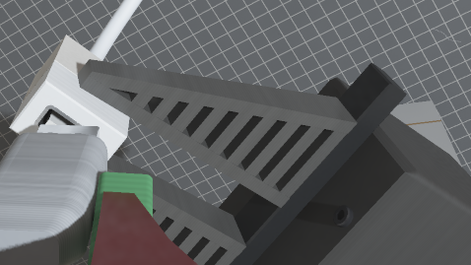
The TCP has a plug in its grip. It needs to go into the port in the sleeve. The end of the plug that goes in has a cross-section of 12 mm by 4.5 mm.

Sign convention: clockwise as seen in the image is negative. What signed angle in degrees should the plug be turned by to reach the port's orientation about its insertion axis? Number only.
-36

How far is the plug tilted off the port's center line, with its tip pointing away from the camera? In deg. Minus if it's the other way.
3

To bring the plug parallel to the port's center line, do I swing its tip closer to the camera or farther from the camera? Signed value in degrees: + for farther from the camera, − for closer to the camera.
-3

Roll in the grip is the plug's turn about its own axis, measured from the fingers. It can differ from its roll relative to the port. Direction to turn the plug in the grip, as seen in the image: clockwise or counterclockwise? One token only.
clockwise

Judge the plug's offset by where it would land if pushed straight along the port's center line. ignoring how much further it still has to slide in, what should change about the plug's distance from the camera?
make it farther

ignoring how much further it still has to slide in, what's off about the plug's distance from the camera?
it's too close

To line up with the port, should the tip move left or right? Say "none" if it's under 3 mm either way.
none

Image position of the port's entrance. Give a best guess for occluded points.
x=67, y=133

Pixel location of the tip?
x=70, y=135

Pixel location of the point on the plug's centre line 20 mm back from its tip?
x=52, y=175

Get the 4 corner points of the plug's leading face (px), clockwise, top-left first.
x=40, y=123, x=99, y=125, x=99, y=147, x=40, y=145

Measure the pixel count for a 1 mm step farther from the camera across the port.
4.4

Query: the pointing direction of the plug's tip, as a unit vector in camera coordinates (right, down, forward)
[0.05, -0.20, 0.98]

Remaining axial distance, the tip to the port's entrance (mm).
5 mm

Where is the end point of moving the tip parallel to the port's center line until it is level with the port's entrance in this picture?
x=73, y=125
